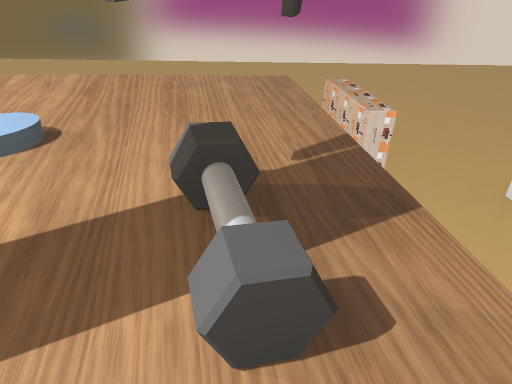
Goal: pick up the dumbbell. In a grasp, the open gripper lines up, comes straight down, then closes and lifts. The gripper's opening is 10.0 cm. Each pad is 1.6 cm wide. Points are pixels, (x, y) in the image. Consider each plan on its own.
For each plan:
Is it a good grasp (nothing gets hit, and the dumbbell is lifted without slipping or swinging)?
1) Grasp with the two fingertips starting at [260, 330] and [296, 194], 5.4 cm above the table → No
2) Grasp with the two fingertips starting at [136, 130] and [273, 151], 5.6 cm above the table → No
